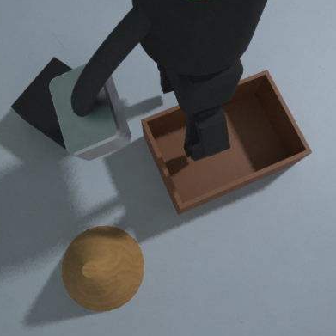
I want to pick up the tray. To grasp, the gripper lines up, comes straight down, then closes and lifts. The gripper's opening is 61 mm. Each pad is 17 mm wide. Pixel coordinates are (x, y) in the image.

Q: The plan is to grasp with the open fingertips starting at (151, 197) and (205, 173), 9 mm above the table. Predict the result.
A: It's held firmly, and lifts cleanly.
